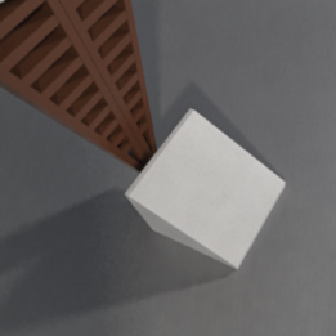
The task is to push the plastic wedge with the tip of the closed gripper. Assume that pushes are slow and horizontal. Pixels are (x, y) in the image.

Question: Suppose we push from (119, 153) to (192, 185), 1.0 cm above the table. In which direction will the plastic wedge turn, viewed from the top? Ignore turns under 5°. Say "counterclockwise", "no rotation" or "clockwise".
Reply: no rotation
